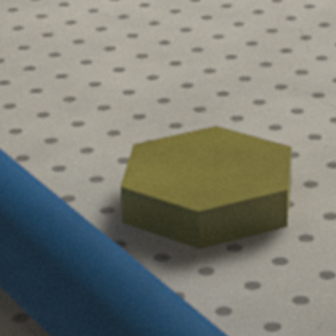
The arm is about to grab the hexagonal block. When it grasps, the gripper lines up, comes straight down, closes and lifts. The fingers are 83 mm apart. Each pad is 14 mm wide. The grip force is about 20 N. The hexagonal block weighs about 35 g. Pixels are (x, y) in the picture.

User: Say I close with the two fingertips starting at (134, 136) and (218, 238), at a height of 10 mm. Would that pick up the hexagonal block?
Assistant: Yes
